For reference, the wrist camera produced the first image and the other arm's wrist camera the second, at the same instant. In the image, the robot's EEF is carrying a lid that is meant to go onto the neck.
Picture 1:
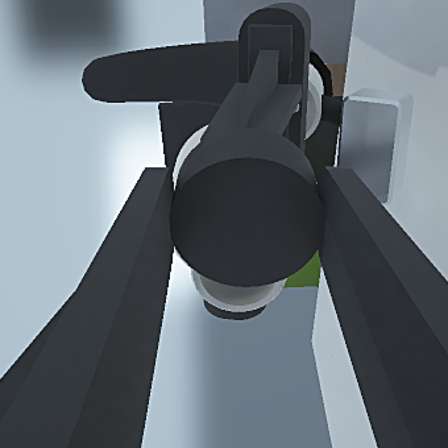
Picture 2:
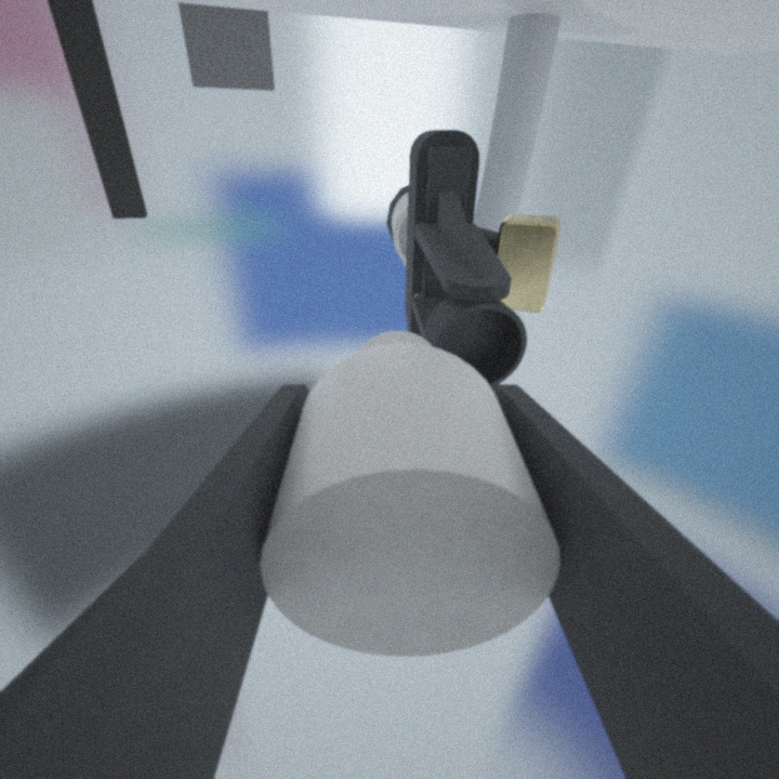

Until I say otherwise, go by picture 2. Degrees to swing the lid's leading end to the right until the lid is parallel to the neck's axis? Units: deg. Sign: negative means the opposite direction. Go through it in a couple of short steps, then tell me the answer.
Leading end at [481, 350]
10 mm back along its center line: [470, 337]
If it were straight, that would be at [475, 336]
The difference has a component of 4.6 px to the left
At about 3.18 px/mm, that's 4.6 / 3.18 = 1.4 mm
Its rear end leans asin(1.4 / 10) = 8° that way, so its leading end points to the right
Answer: -8
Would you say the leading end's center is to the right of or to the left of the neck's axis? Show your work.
Leading end at [481, 350], neck at [396, 369]
Gap along the axis ≈ 10.4 mm
Pushed straight on, it lands at [488, 366]
Its miss has a component of 89.8 px to the right
Scale that way ≈ 3.59 px/mm
Offset = 89.8 / 3.59 = 25.0 mm
Answer: Right
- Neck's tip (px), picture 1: [239, 271]
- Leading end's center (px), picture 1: [245, 190]
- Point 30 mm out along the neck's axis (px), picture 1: [243, 353]
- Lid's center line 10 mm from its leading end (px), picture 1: [246, 217]
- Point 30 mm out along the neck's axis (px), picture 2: [394, 327]
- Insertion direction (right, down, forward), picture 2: [0.00, 0.53, -0.85]
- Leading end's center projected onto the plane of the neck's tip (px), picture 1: [244, 173]
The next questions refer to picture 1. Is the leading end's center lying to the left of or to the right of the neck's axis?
Right
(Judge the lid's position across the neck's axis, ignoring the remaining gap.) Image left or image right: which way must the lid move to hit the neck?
Image left
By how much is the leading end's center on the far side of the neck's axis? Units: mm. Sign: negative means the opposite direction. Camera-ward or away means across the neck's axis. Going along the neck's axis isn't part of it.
-25.7
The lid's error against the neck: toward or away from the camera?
Toward
